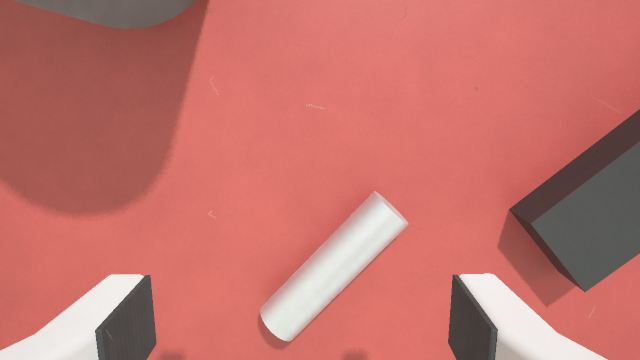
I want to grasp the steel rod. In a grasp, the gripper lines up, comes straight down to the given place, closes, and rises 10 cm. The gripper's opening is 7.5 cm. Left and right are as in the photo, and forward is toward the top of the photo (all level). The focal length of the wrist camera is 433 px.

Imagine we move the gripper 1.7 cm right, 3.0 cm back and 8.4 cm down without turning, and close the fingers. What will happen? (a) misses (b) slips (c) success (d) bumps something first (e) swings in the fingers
c

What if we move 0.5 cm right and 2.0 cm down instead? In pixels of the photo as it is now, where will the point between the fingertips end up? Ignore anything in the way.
(322, 275)

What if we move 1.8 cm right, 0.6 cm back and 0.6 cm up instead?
(375, 341)

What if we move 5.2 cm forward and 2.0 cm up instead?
(295, 105)

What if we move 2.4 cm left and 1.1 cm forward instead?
(204, 268)
